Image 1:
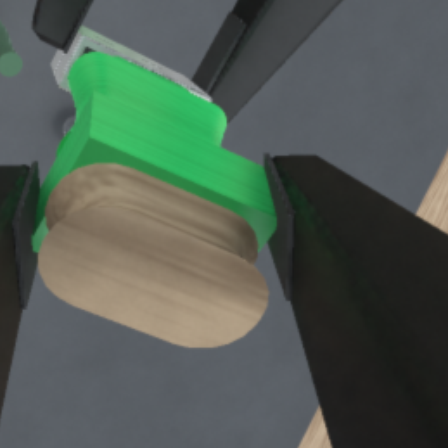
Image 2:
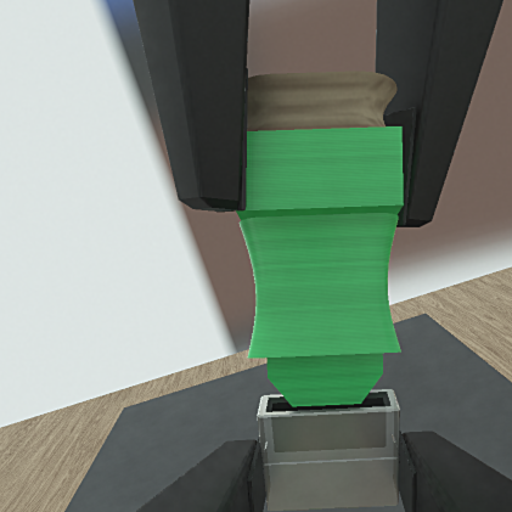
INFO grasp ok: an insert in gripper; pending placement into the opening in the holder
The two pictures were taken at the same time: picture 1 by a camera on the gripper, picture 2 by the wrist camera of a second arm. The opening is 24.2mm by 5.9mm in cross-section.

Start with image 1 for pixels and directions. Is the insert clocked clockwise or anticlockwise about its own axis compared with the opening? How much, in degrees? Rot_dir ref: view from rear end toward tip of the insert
1° anticlockwise

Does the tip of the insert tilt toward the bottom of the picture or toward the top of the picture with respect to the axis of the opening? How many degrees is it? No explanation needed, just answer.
16° up

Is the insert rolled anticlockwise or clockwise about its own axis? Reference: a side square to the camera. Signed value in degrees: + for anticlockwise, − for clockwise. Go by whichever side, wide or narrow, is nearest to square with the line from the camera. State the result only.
-30

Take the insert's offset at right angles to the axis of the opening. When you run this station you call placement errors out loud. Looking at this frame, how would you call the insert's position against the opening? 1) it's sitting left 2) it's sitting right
2

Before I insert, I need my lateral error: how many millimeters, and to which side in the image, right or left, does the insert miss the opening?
2 mm, right

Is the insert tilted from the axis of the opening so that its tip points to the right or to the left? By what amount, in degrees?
9° right

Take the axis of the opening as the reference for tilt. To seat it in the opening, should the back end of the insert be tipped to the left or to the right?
right

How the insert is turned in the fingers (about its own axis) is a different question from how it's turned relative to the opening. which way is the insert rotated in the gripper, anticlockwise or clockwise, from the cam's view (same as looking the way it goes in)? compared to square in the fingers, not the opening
clockwise

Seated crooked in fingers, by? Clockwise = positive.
+30°

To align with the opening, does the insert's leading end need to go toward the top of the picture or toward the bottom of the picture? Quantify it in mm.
3 mm down
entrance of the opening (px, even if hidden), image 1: [136, 92]
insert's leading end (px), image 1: [147, 77]
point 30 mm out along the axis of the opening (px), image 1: [166, 130]
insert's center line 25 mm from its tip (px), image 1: [149, 144]
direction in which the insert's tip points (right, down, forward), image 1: [0.00, -0.51, 0.86]
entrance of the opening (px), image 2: [327, 401]
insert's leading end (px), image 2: [326, 404]
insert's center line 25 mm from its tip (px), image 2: [321, 280]
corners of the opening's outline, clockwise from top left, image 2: [272, 398], [382, 393], [385, 404], [270, 410]
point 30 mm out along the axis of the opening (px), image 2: [320, 257]
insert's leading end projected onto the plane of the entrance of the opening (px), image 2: [326, 408]
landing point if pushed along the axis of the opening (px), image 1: [146, 76]

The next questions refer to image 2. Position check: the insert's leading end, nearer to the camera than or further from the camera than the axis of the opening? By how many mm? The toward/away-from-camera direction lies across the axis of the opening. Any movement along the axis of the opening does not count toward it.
4 mm nearer

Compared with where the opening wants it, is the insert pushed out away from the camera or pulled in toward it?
Pulled in
